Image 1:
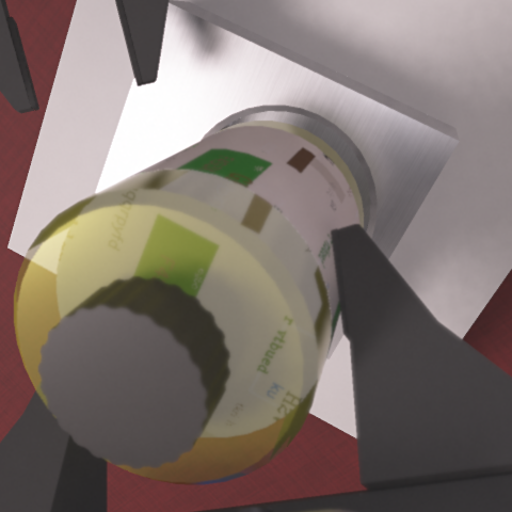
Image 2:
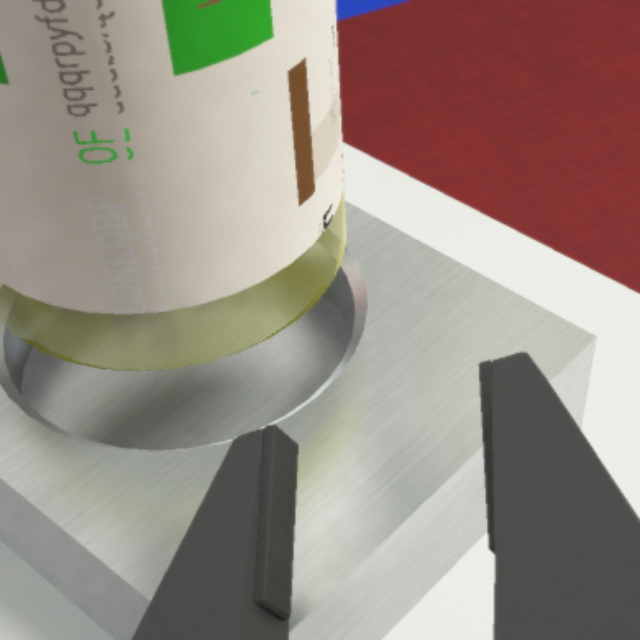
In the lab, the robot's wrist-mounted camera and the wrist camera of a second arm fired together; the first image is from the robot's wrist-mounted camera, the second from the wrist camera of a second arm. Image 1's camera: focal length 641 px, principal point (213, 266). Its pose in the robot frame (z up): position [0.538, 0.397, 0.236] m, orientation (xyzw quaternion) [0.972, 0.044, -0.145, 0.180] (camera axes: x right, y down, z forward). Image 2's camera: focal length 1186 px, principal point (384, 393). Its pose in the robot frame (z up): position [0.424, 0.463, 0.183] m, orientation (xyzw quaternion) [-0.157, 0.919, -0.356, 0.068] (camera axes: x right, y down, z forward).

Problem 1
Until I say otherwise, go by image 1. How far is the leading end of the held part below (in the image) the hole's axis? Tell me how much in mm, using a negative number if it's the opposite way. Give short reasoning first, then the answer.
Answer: Leading end at (265, 217), hole at (274, 207)
Gap along the axis ≈ 11.9 mm
Pushed straight in, it lands at (274, 206)
Its miss has a component of 0.2 px toward the top of the picture
Scale that way ≈ 3.25 px/mm
Offset = 0.2 / 3.25 = 0.1 mm
Final answer: -0.1
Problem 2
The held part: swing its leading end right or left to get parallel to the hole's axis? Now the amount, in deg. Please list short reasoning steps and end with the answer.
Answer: Leading end at (265, 217)
50 mm back along its center line: (212, 280)
If it were straight, that would be at (212, 281)
The difference has a component of 0.3 px right
At about 4.53 px/mm, that's 0.3 / 4.53 = 0.1 mm
Its tail end leans asin(0.1 / 50) = 0° that way
Final answer: 0°
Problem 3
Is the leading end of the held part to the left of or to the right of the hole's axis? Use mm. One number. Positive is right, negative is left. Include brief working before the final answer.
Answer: Leading end at (265, 217), hole at (274, 207)
Gap along the axis ≈ 11.9 mm
Pushed straight in, it lands at (274, 206)
Its miss has a component of 0.6 px right
Scale that way ≈ 3.3 px/mm
Offset = 0.6 / 3.3 = 0.2 mm
Final answer: 0.2
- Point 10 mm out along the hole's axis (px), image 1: (266, 216)
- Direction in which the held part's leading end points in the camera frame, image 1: [0.30, -0.33, 0.89]
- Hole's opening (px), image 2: (179, 307)
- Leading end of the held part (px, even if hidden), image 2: (166, 249)
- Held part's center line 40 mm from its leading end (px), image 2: (119, 7)
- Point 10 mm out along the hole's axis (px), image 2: (170, 259)
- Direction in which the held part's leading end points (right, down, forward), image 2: [0.01, 0.67, 0.74]
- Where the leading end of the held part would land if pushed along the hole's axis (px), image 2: (178, 307)
